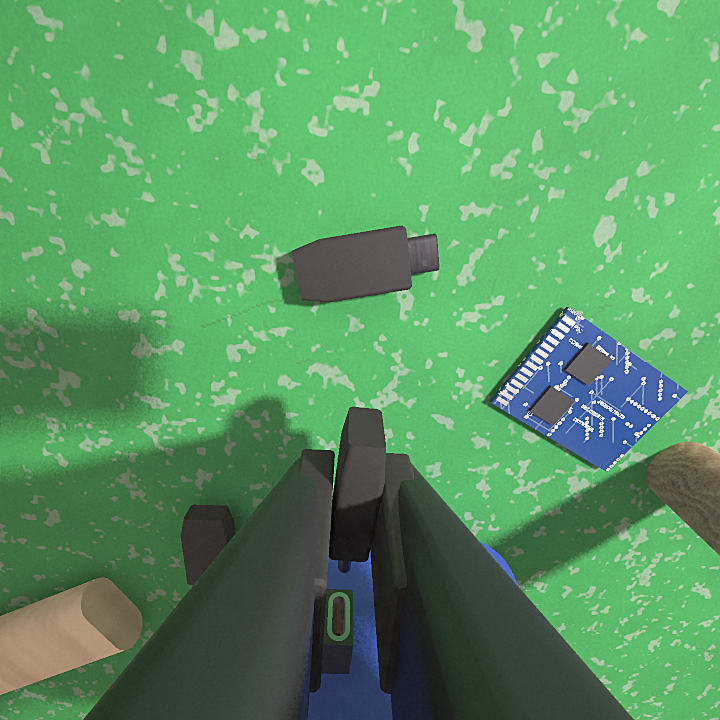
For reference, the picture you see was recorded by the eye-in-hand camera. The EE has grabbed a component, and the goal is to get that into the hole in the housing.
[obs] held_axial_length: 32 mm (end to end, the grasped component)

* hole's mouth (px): [338, 615]
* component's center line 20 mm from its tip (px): [356, 481]
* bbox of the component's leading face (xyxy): [337, 537, 350, 573]
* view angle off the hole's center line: 35 degrees
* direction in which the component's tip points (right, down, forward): [-0.13, 0.90, 0.42]
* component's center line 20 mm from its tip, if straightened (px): [352, 474]
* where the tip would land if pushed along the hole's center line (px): [338, 610]
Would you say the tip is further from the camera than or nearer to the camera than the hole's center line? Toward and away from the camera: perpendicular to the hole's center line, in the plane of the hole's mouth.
further
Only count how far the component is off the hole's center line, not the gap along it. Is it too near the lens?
No
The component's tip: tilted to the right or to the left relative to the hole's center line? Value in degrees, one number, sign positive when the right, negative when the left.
-3
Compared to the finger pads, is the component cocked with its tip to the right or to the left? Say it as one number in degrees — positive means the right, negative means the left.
-3
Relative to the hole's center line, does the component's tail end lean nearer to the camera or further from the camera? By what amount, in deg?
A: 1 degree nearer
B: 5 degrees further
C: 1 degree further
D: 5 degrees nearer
D
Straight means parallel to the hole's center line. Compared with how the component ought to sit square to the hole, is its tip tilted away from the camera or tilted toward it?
Away from the camera
